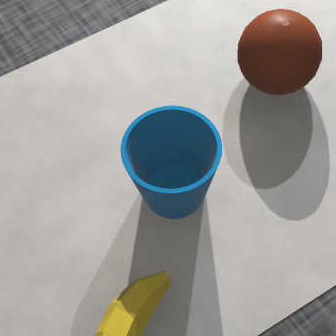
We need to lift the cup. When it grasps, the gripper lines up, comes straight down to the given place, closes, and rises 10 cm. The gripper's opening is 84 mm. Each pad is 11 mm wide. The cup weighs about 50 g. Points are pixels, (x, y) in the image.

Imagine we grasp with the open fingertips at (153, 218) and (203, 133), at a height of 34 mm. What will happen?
It's held firmly, and lifts cleanly.
